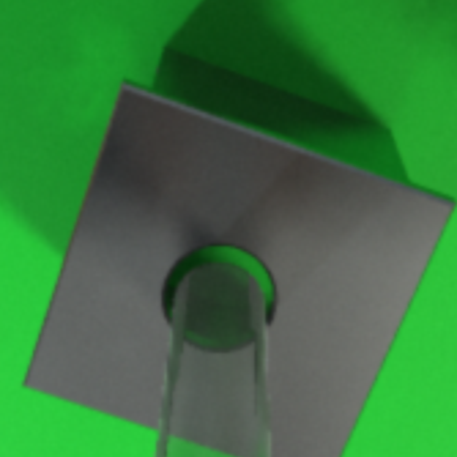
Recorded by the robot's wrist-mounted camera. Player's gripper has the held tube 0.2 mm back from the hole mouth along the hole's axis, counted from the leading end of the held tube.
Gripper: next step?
It's lined up and straight, so slide it straight in.
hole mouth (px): (219, 299)
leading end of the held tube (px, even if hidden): (219, 303)
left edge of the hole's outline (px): (165, 296)
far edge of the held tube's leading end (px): (217, 341)
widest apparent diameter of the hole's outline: 108 px
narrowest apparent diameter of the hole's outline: 101 px
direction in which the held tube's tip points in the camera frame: [0.04, -0.45, 0.89]
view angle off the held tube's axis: 20.3°
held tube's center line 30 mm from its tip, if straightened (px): (214, 411)
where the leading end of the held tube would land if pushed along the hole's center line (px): (219, 302)
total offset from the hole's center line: 0.4 mm
